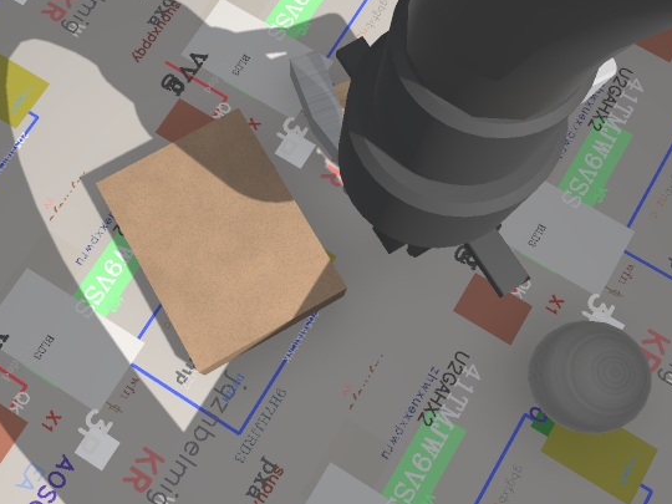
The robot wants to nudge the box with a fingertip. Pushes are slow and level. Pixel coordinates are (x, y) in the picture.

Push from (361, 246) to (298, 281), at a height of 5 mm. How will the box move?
It slides, and turns clockwise by about 15° (seen from above).
